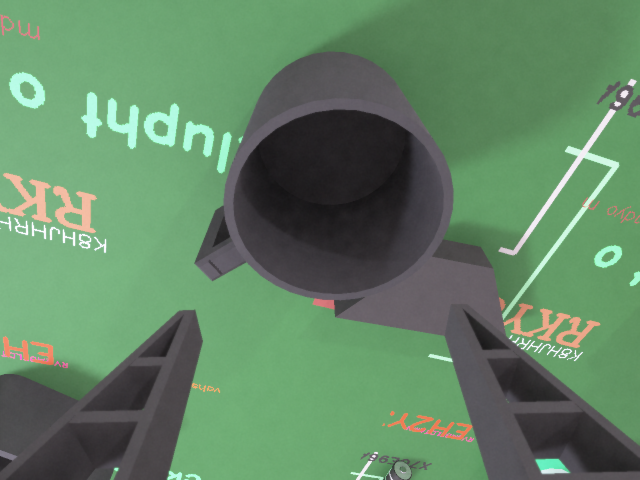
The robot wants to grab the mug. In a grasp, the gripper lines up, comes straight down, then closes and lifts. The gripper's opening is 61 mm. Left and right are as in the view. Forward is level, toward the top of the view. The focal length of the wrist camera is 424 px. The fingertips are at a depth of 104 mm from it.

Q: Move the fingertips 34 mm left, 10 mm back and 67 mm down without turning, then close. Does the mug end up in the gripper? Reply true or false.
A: true

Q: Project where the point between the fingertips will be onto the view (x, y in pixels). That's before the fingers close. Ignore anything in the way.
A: (233, 220)

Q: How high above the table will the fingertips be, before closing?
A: 74 mm

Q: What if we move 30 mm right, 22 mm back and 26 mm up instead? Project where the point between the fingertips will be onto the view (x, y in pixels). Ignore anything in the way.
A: (460, 478)

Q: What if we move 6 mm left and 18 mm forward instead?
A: (295, 262)

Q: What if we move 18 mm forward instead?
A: (323, 264)
